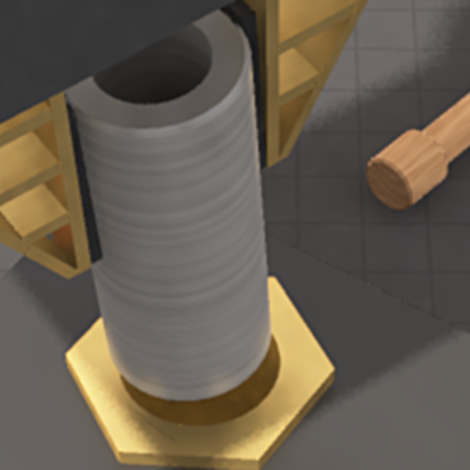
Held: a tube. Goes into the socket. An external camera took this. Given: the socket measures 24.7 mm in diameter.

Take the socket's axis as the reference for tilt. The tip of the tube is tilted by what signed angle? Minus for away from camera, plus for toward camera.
-3.3°
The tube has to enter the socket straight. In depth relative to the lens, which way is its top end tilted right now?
Toward the lens
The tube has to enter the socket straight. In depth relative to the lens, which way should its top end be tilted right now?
Away from the lens
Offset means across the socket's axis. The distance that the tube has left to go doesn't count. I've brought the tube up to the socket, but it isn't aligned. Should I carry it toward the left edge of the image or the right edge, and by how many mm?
The right edge, 1.4 mm
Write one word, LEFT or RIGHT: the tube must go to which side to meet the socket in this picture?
RIGHT
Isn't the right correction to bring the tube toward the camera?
No
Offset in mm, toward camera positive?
0.9 mm
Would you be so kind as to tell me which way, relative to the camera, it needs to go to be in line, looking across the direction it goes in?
Away from the camera
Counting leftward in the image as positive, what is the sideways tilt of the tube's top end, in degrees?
2.9°
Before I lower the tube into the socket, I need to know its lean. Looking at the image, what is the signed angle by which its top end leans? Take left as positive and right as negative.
2.9°
